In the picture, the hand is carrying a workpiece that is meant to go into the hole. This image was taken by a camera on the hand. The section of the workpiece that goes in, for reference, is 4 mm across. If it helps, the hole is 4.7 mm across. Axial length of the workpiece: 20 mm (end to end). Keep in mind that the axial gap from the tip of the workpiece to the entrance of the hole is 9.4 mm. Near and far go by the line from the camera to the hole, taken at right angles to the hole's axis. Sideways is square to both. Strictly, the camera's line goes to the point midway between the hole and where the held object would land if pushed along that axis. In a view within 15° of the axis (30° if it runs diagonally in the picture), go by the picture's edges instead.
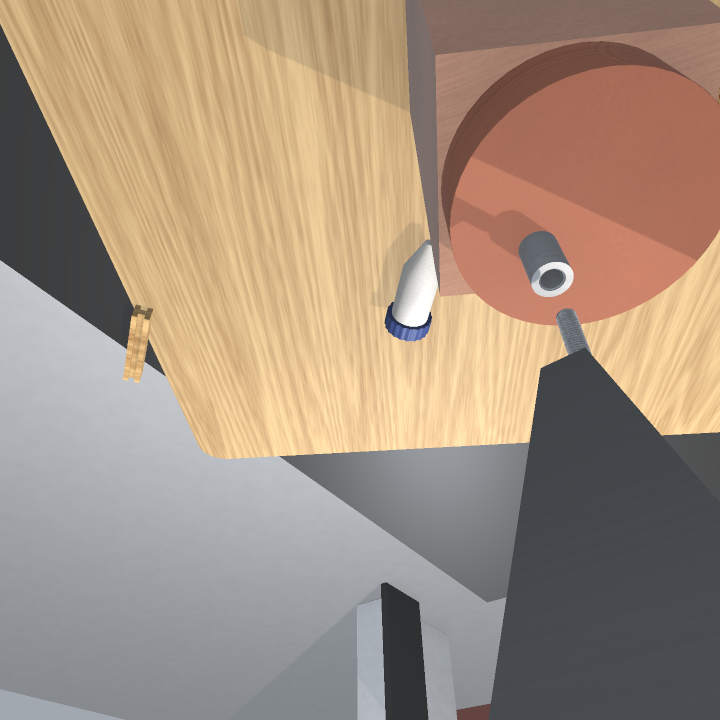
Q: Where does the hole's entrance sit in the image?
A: (552,279)
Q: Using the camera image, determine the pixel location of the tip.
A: (565,315)
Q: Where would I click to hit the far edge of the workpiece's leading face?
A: (568,322)
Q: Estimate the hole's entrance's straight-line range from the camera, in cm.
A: 13.0 cm
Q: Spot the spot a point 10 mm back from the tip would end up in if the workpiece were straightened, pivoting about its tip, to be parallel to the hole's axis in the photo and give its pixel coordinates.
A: (580,347)
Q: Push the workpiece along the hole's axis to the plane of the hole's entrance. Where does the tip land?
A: (553,289)
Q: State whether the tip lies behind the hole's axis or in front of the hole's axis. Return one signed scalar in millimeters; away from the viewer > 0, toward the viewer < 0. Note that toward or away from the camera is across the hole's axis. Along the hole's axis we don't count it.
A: 2.4
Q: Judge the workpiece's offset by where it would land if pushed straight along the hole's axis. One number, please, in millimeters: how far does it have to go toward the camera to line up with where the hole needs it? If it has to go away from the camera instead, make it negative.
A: +2.4 mm
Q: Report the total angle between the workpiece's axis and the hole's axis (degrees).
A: 4°
